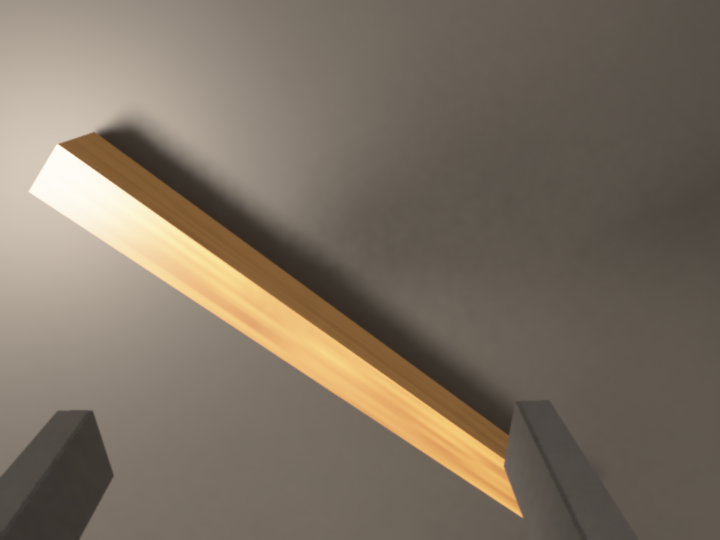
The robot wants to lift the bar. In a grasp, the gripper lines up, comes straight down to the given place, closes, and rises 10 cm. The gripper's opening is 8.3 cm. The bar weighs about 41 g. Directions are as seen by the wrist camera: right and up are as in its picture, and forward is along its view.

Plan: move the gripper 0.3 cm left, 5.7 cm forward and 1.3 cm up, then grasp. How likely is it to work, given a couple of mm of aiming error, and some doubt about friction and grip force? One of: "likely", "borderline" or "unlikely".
likely

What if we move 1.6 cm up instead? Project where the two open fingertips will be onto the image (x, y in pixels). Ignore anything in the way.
(104, 365) and (508, 357)
